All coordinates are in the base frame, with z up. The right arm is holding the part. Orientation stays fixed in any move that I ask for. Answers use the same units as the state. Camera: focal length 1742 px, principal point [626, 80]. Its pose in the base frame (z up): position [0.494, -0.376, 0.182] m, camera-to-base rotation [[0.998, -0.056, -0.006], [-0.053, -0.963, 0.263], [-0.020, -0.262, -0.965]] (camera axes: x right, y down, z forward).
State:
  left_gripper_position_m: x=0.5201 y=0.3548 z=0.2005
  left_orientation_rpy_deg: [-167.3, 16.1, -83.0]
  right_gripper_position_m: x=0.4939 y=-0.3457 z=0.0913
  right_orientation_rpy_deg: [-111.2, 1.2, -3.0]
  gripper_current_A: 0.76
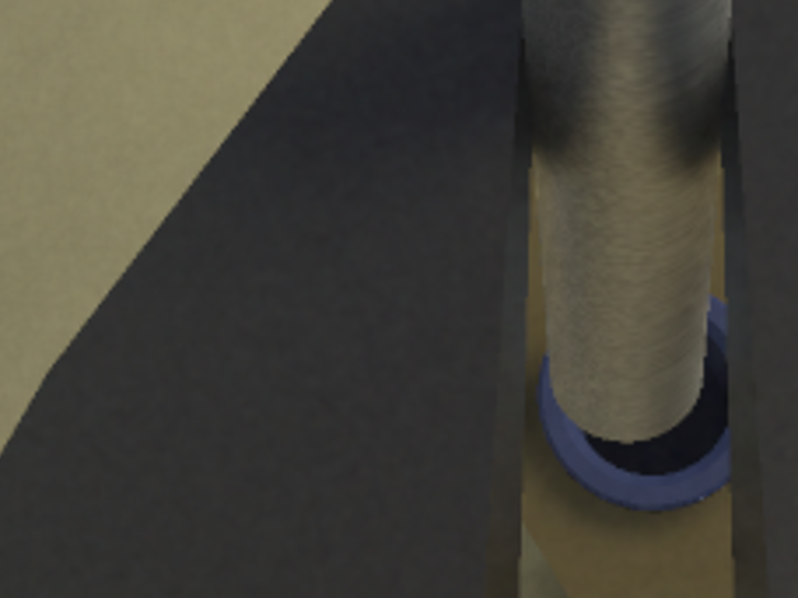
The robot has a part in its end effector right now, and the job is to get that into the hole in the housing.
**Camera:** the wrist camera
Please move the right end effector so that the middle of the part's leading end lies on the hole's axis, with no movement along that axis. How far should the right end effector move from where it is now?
x=0.0017 y=0.0006 z=0.0000

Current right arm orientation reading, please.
[-111.2, 1.2, -3.0]

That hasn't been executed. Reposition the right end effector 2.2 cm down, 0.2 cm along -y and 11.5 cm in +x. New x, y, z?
x=0.6089 y=-0.3477 z=0.0693
